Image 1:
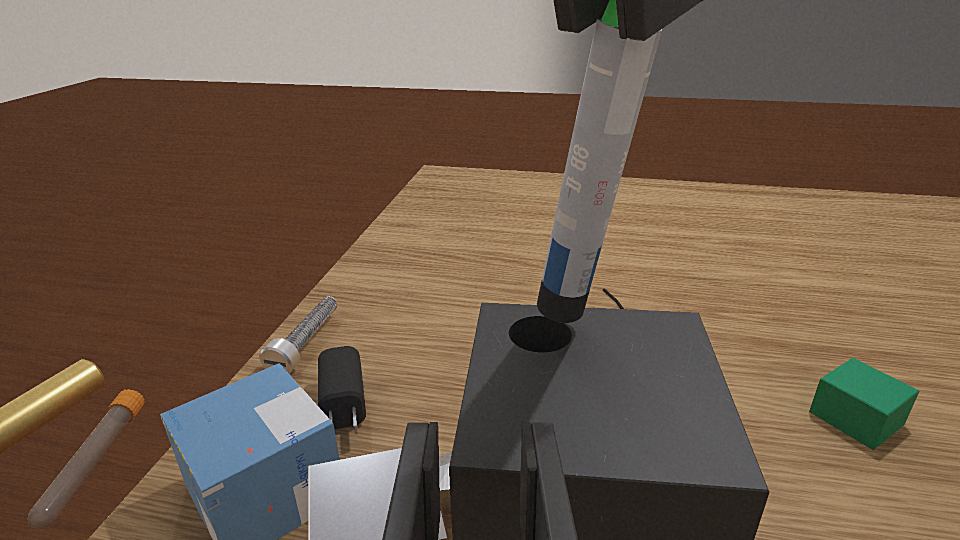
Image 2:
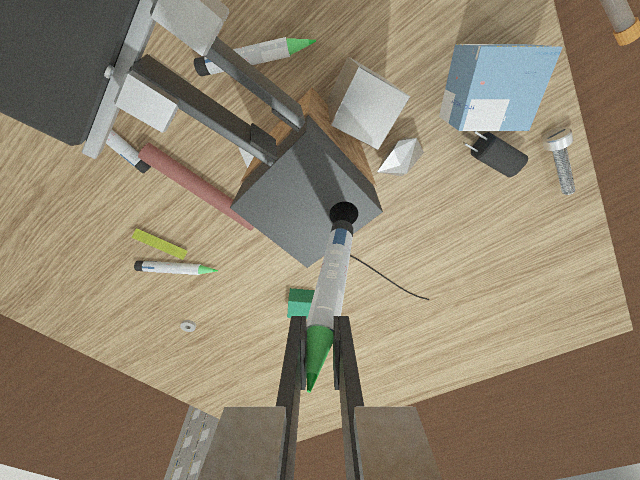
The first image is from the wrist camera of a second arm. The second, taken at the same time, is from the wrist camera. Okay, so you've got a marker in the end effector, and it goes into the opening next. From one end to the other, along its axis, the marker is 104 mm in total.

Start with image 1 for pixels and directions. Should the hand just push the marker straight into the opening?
No. Tilt the marker's rear end 8° to the left and 7° further from the camera, pivoting on its leading end. Shift the marker 5.3 mm to the left and 4.8 mm nearer to the camera. Then slide it straight in.

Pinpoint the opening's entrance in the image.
(540, 333)

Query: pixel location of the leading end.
(559, 309)

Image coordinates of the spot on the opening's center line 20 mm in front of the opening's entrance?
(542, 274)

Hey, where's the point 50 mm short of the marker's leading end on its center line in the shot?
(597, 154)

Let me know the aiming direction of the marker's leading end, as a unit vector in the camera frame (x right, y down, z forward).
[-0.11, 0.80, 0.59]

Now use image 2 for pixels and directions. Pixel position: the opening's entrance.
(343, 214)

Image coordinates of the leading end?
(342, 228)

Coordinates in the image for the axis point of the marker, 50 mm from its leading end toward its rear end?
(331, 283)

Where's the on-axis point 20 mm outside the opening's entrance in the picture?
(346, 232)

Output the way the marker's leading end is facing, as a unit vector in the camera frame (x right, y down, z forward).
[0.17, -0.57, 0.80]

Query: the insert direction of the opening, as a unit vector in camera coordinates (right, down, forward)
[0.00, -0.58, 0.82]

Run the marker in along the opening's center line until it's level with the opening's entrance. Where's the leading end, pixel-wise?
(342, 224)

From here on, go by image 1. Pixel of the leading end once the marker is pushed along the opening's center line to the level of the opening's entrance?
(558, 325)
